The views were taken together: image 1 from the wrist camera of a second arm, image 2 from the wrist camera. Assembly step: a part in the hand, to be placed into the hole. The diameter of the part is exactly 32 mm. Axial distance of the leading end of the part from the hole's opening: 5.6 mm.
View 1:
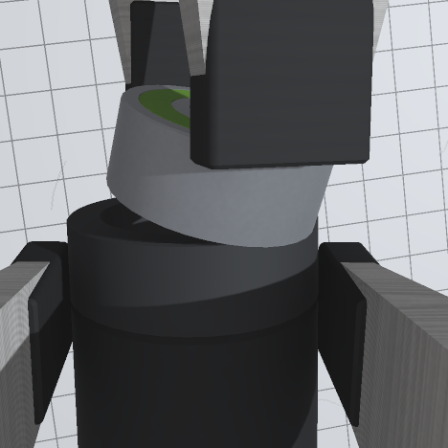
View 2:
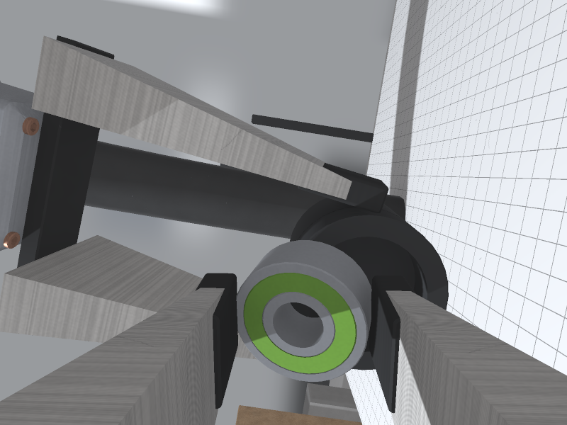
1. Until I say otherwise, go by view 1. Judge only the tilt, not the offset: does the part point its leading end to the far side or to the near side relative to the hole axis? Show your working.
If it were straight, the part would be seen about 79° from end-on
It's seen about 69° from end-on
Its back end leans 79 - 69 = 10° to the near side, so its leading end points to the far side
Answer: far side

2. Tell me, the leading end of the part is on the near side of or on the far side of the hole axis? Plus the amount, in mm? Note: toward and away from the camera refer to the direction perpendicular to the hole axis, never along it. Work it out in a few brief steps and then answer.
View 1: leading end at (210, 195), hole at (191, 211)
View 2: leading end at (310, 297), hole at (366, 295)
Let g be the gap along the axis, d the offset away from view 1's camera, and s the offset to the right in view 1
s ≈ 3.2 mm
In view 1 it looks 2.4 mm out along the axis: 0.98 g + 0.21 d = 2.4
In view 2 it looks -13.3 mm across the axis (right is positive): 0.76 d - 0.65 s = -13.3
Solving: g = 5.6 mm, d = -14.8 mm
Answer: near side, 14.8 mm

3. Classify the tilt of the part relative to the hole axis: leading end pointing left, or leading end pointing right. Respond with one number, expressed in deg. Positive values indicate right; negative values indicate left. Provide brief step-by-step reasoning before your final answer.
Leading end at (210, 195)
10 mm back along its center line: (225, 133)
If it were straight, that would be at (209, 129)
The difference has a component of 16.0 px right
At about 6.74 px/mm, that's 16.0 / 6.74 = 2.4 mm
Its back end leans asin(2.4 / 10) = 14° that way, so its leading end points left
Answer: -14
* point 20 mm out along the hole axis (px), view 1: (188, 99)
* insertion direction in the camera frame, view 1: [0.03, 0.99, 0.12]
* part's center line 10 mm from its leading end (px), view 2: (300, 318)
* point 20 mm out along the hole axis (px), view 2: (379, 328)
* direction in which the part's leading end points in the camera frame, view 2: [0.29, -0.33, 0.90]
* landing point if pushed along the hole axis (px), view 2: (310, 289)
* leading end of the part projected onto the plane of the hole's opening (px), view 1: (211, 231)
